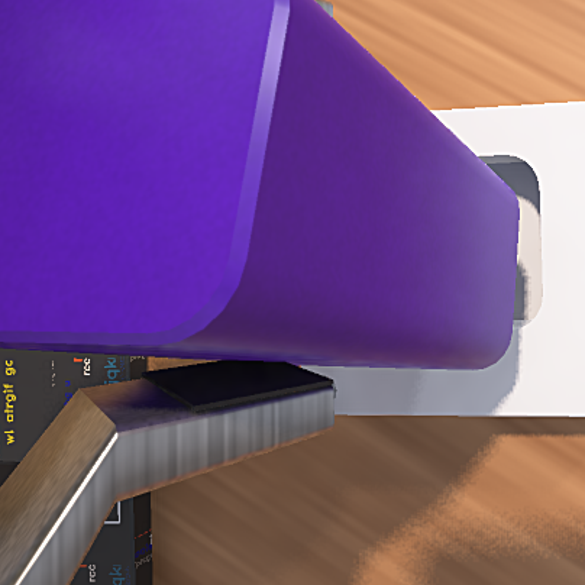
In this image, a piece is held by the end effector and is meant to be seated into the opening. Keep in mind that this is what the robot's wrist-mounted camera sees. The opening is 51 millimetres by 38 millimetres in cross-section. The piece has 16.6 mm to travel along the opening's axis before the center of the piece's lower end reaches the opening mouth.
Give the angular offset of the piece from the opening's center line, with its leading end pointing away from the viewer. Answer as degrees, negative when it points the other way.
-1
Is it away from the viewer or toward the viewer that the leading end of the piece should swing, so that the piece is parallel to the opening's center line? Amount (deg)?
away, 1°
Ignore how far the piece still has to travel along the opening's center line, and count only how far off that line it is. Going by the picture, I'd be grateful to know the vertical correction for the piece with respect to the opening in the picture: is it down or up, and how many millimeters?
Up, 4.9 mm
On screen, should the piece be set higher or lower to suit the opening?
higher
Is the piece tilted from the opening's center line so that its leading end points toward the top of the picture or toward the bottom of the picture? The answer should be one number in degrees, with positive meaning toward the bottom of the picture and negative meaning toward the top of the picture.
14
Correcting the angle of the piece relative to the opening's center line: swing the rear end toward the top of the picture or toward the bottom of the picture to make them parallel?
down
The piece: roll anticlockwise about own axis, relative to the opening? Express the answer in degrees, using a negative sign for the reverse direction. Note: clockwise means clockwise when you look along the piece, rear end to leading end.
-1
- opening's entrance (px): (428, 244)
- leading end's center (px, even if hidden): (396, 271)
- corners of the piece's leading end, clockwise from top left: (299, 189), (518, 183), (507, 366), (272, 360)
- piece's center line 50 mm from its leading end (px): (206, 203)
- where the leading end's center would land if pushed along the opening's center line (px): (429, 266)
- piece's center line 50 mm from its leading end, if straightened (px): (212, 299)
